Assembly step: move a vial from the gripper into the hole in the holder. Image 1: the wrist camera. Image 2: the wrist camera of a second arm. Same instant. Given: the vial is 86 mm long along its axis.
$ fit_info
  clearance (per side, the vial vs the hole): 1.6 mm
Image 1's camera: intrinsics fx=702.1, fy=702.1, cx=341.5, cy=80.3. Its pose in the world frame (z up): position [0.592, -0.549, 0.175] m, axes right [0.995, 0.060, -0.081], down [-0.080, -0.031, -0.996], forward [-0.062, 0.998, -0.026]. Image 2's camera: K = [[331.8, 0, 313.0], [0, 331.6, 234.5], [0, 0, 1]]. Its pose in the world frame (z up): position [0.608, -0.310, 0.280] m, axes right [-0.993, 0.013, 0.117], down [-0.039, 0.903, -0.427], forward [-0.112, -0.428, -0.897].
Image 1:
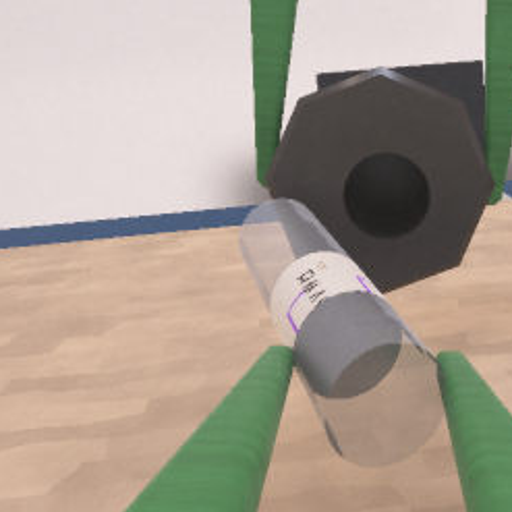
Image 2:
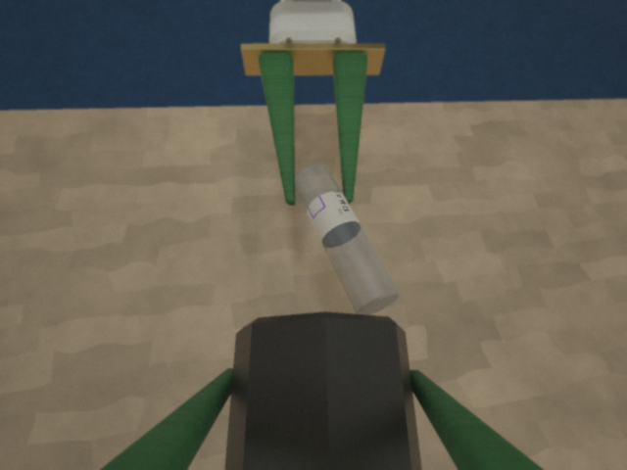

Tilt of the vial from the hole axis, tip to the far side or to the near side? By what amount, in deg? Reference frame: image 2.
5 degrees to the near side
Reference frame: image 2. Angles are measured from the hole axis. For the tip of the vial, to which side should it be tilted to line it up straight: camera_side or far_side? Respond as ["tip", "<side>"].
["tip", "far_side"]
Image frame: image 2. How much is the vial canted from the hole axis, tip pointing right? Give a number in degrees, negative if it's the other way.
+22
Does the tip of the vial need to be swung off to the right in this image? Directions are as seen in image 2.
No.
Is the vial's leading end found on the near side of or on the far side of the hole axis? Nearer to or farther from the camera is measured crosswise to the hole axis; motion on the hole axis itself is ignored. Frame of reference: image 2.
far side
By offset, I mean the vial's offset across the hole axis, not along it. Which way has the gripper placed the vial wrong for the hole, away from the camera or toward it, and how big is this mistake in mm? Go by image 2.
Away from the camera, 14.3 mm.
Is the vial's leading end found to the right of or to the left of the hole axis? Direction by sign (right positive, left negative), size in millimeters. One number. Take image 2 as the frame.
+29.8
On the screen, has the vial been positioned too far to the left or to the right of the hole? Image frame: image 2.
It has been positioned too far to the right.
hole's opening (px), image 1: (386, 196)
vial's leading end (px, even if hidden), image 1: (278, 236)
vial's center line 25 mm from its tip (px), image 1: (299, 269)
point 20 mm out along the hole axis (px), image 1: (386, 208)
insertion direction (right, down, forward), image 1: [0.06, -0.01, 1.00]
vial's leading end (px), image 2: (379, 305)
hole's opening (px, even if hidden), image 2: (314, 328)
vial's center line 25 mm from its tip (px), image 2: (356, 262)
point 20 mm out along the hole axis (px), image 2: (314, 284)
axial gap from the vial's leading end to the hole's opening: 12.2 mm
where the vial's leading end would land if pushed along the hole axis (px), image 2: (381, 331)
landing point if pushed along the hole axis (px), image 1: (284, 226)
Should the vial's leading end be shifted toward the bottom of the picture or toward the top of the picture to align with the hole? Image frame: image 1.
up
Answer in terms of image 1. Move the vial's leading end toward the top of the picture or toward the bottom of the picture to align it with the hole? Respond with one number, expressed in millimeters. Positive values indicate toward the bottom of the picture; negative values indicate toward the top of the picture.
-9.9
